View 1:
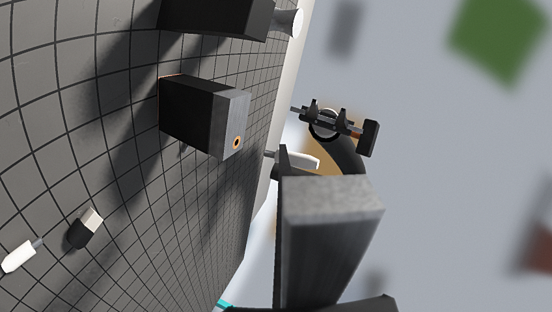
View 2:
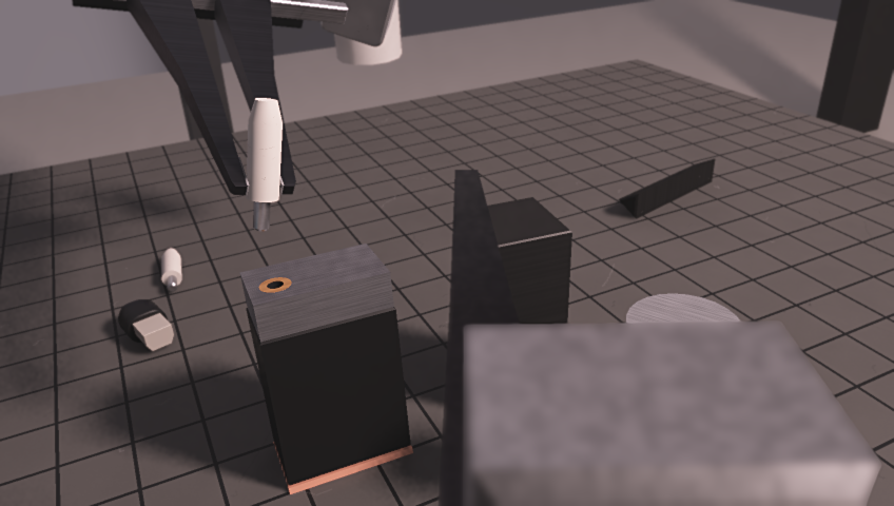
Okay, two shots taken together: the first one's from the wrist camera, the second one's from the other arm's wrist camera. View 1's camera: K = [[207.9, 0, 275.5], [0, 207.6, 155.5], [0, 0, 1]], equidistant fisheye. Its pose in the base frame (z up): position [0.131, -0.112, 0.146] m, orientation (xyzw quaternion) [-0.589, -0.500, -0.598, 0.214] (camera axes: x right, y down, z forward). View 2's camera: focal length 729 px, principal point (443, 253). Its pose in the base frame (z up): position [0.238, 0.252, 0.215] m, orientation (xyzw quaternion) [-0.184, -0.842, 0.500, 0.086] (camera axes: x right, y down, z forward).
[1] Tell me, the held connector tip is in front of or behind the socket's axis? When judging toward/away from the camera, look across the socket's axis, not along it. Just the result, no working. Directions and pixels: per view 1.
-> behind
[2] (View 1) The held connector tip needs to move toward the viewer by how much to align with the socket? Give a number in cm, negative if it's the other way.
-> +0.5
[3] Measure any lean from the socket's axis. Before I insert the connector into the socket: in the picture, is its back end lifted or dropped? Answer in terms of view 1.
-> Lifted
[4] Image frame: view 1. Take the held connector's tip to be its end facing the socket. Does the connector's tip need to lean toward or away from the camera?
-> It needs to lean toward the camera.
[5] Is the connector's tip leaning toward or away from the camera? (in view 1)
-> It's leaning away from the camera.
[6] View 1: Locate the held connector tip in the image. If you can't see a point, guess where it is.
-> (264, 153)
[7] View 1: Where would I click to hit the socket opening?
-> (236, 142)
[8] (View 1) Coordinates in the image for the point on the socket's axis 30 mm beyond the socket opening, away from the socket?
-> (269, 156)
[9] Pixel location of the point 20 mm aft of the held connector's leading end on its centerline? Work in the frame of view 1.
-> (288, 158)
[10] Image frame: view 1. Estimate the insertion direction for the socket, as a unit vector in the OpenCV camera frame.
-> [-0.89, -0.37, 0.25]
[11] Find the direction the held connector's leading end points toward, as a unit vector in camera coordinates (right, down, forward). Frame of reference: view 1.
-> [-0.91, -0.20, 0.38]
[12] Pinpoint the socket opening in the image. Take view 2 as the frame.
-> (275, 284)
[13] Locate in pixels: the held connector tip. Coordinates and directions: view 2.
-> (261, 229)
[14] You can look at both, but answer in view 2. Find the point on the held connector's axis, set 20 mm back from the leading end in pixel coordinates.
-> (263, 171)
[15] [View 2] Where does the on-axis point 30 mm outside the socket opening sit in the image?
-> (260, 207)
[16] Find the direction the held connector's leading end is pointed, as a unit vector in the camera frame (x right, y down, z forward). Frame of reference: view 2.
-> [-0.12, 0.94, 0.32]
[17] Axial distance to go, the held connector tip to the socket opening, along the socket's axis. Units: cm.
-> 2.4 cm
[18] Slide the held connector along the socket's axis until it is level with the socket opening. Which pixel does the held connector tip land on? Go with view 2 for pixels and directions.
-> (273, 291)
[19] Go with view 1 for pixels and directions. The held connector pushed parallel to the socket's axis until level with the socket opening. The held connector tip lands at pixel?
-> (239, 142)
